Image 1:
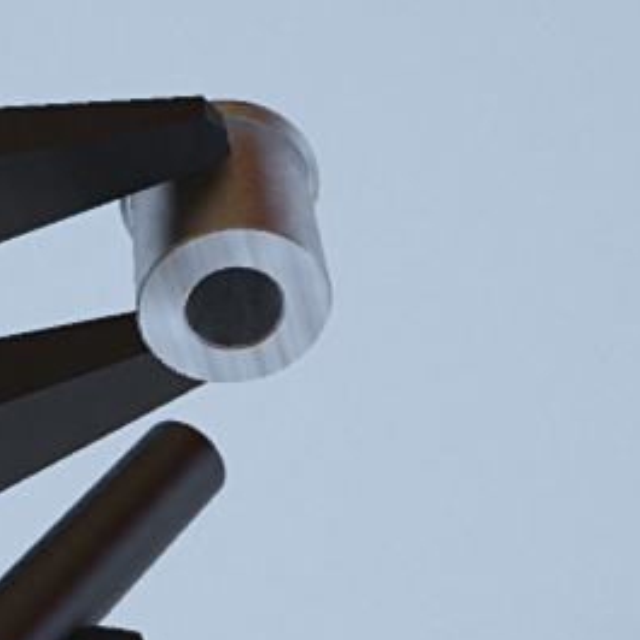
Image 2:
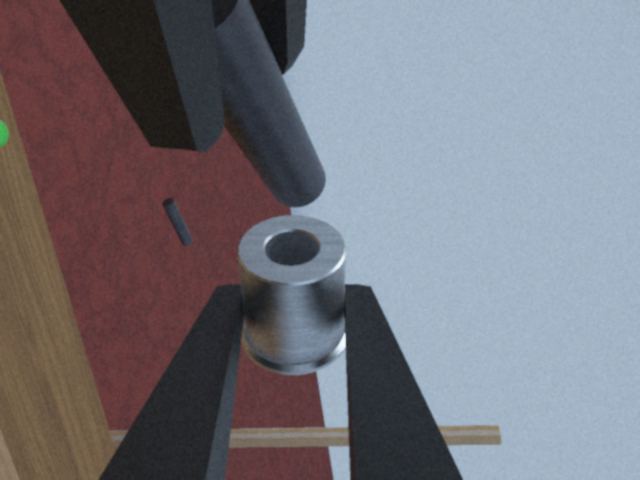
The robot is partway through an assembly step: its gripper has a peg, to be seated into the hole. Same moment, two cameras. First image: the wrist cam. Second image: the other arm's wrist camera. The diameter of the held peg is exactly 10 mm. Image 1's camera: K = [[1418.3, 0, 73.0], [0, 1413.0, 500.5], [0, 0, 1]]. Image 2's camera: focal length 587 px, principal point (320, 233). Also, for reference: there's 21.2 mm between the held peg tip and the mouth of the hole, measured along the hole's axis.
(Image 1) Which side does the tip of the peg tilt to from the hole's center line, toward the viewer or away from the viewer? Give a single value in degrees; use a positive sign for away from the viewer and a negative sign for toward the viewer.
7
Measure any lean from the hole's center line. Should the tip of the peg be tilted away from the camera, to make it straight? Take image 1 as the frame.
No
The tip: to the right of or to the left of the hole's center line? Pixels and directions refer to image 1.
left
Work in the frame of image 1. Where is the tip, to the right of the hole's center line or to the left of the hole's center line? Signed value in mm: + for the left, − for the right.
7.1
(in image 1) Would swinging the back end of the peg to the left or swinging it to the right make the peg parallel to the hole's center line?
right
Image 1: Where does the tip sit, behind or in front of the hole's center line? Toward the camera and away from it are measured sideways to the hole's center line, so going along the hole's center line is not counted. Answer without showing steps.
behind
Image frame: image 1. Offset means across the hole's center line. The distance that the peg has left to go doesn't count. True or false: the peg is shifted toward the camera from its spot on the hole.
False
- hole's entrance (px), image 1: (233, 309)
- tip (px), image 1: (184, 459)
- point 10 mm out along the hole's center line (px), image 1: (241, 363)
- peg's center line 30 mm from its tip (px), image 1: (20, 632)
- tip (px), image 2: (297, 181)
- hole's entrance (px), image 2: (291, 246)
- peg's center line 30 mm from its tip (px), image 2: (244, 86)
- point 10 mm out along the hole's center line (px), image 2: (290, 207)
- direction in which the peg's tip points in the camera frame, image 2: [0.19, 0.32, 0.93]
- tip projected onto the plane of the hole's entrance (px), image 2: (300, 271)
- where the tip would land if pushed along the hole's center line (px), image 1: (175, 338)
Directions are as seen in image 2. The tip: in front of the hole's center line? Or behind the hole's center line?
in front
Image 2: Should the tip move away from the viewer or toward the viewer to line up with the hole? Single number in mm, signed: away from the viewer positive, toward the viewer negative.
7.7
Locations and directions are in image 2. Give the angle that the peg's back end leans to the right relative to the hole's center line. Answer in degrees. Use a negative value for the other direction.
-13
